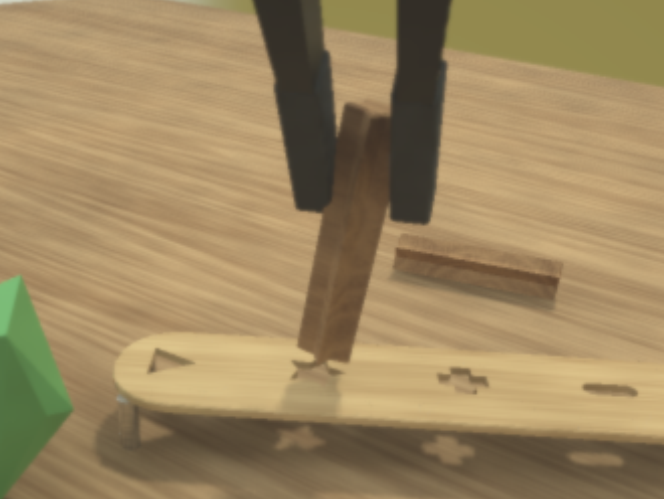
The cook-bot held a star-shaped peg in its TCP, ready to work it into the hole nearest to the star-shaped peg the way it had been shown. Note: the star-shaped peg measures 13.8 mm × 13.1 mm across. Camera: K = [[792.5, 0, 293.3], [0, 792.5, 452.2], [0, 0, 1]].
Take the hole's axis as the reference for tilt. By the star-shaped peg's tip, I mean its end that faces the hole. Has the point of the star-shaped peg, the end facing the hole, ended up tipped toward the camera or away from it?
Away from it

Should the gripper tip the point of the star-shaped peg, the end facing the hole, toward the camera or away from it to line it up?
Toward the camera

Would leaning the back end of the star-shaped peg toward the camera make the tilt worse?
Yes

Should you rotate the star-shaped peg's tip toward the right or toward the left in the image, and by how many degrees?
Toward the right, 6.1°

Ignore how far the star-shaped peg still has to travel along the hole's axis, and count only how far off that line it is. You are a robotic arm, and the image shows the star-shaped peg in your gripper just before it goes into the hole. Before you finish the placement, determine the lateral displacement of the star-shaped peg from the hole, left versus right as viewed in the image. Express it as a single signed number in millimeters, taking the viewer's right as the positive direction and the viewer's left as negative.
+2.0 mm

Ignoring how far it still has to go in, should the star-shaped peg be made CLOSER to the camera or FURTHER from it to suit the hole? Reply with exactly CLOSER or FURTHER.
FURTHER

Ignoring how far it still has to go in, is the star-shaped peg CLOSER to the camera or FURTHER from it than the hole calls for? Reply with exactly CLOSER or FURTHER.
CLOSER

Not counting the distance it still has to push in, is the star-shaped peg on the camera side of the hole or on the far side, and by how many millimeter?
On the camera side, 2.5 mm.
